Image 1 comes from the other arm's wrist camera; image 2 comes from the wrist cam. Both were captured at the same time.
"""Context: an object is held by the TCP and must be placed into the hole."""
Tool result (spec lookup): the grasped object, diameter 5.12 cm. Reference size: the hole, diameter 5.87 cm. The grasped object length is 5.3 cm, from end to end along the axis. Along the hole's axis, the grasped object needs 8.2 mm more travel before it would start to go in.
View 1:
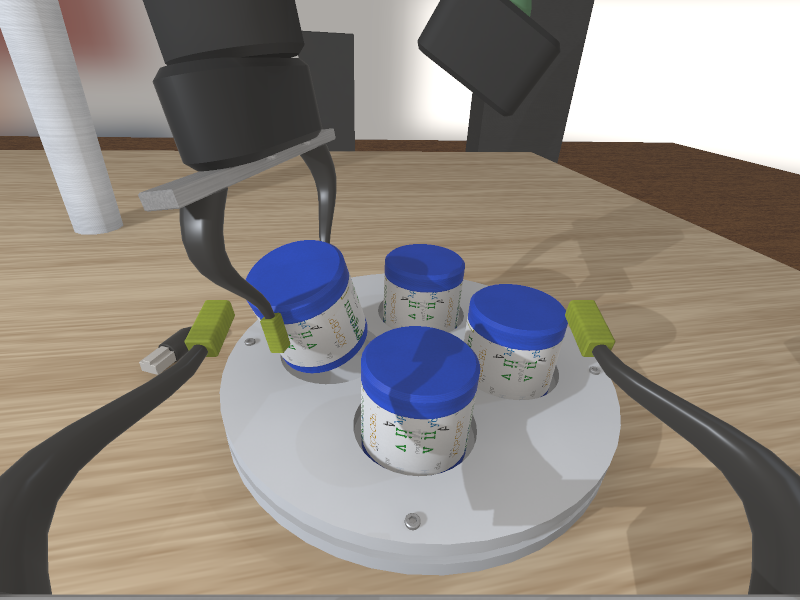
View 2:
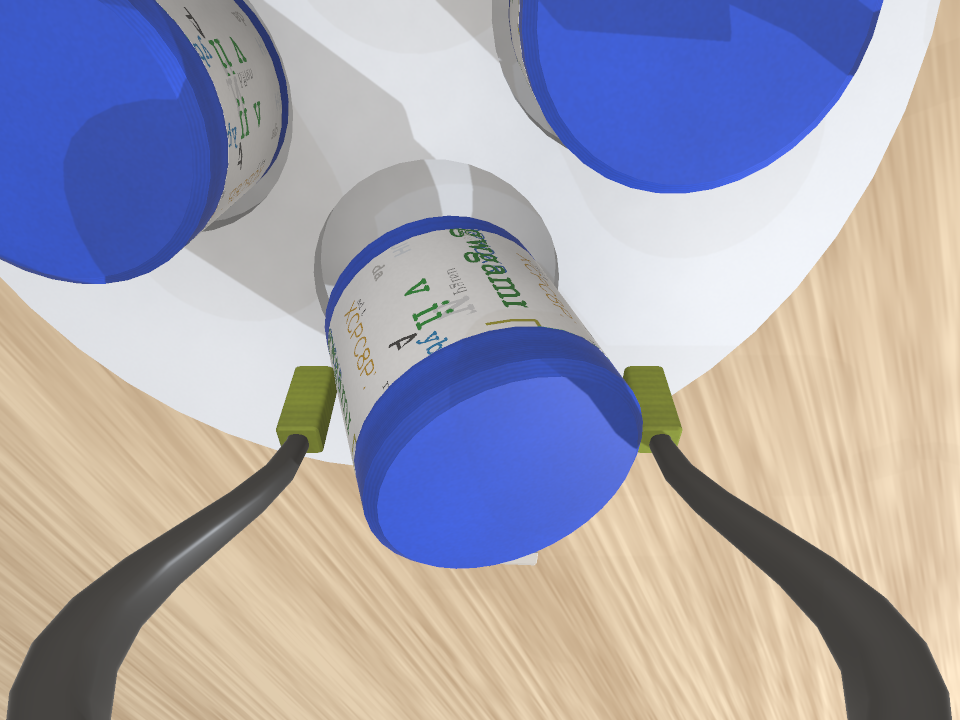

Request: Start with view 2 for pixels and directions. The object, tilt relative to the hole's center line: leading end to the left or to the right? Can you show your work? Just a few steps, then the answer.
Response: Leading end at [436, 314]
50 mm back along its center line: [508, 472]
If it were straight, that would be at [418, 447]
The difference has a component of 94.6 px to the right
At about 5.86 px/mm, that's 94.6 / 5.86 = 16.1 mm
Its tail end leans asin(16.1 / 50) = 19° that way, so its leading end points to the left
Final answer: left
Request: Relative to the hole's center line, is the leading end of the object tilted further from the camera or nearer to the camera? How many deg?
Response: nearer, 6 degrees
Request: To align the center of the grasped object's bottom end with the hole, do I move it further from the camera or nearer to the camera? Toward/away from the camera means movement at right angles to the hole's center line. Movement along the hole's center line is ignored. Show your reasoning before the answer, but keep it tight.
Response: View 2: leading end at [436, 314], hole at [436, 284]
View 1: leading end at [325, 337], hole at [332, 350]
Let g be the gap along the axis, d the offset away from view 2's camera, and s the offset to the right in view 2
s ≈ 0.8 mm
In view 2 it looks 6.8 mm out along the axis: 0.4 g + 0.92 d - 0.01 s = 6.8
In view 1 it looks 7.3 mm out along the axis: 0.8 g + 0.32 d - 0.51 s = 7.3
Solving: g = 8.1 mm, d = 3.9 mm
Final answer: nearer
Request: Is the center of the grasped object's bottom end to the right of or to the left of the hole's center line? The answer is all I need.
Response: right
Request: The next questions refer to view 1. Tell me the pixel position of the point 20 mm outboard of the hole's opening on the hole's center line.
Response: [330, 321]
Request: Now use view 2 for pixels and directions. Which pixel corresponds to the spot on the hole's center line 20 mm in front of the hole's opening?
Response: [431, 321]
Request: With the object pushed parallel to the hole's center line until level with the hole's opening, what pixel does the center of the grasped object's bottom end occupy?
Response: [437, 299]
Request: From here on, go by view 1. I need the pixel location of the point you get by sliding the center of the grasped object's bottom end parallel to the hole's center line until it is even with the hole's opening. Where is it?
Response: [325, 349]
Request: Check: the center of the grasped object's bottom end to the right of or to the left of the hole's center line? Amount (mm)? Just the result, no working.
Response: left, 3.7 mm
